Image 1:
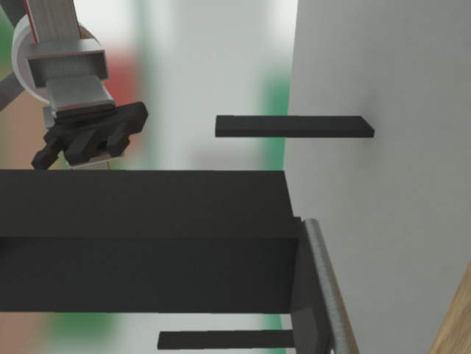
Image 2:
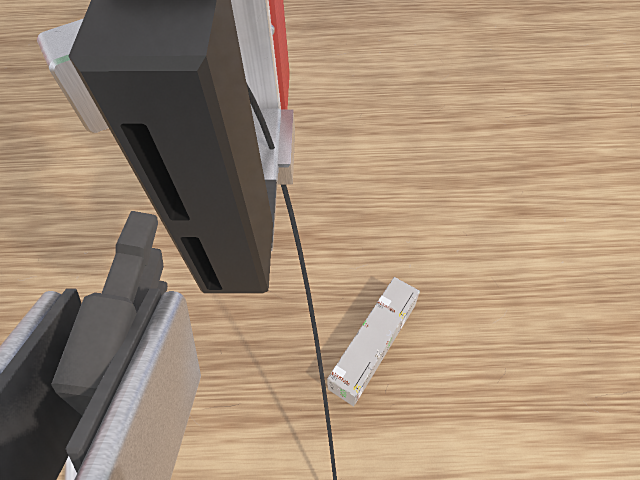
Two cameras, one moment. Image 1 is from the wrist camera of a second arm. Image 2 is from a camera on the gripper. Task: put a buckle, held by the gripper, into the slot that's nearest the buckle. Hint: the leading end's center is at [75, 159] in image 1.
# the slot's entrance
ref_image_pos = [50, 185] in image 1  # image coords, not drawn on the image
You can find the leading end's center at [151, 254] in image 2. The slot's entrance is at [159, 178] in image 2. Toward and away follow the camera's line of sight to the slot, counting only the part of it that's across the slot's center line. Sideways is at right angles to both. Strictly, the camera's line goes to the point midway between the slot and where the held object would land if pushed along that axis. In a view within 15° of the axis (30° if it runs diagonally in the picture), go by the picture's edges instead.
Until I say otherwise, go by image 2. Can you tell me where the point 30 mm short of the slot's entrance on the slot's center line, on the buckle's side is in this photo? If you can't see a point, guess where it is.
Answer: [134, 293]
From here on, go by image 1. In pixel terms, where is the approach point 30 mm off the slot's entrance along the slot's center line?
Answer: [87, 142]
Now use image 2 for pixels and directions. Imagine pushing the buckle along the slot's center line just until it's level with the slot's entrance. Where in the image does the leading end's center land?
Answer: [168, 173]
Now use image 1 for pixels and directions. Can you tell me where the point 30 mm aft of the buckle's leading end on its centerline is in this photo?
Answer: [100, 121]
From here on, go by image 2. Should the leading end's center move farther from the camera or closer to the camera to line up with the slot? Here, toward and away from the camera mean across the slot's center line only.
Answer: Farther
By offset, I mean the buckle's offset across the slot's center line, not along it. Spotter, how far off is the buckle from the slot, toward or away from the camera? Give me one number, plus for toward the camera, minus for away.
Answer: +3 mm
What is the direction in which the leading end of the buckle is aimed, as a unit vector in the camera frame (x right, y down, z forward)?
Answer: [0.08, -0.85, 0.52]
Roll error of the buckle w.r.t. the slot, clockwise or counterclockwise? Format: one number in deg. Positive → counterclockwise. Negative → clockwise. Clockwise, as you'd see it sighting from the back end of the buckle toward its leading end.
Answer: -13
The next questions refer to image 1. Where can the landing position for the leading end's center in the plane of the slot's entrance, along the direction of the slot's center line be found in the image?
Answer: [46, 192]
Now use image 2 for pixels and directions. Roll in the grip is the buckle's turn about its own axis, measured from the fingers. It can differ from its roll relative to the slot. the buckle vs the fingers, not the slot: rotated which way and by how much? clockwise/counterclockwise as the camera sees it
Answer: clockwise, 13°
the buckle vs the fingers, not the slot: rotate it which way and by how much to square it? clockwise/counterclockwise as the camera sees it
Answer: counterclockwise, 13°
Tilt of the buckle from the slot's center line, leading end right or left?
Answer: Right
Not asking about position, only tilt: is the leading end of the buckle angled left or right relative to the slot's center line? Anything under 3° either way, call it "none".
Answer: Right
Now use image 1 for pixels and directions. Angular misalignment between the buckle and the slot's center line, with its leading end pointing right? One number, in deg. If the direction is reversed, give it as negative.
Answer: 4
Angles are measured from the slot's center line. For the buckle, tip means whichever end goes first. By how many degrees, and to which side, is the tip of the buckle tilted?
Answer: 4° to the right
